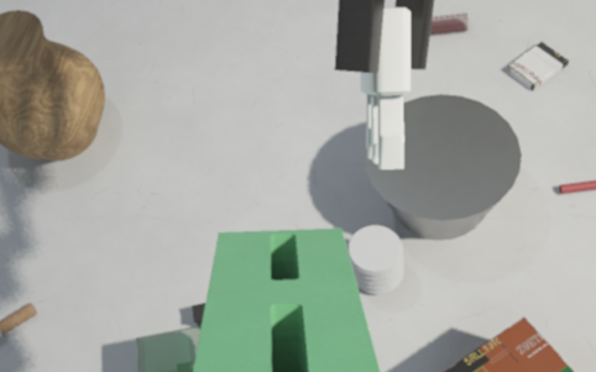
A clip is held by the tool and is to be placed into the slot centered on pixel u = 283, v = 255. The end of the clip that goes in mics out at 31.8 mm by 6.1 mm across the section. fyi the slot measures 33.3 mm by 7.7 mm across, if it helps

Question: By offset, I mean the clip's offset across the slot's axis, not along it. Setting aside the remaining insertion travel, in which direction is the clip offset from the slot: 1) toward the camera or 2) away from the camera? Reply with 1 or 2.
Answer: 2
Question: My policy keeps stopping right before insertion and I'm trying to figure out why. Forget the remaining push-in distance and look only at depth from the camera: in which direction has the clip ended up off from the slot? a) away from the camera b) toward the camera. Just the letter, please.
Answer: a
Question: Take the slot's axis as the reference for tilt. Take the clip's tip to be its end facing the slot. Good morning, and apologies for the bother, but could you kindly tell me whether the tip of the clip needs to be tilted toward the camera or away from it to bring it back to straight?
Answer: Away
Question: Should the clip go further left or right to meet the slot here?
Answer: left
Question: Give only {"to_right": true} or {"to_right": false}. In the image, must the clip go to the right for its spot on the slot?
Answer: {"to_right": false}
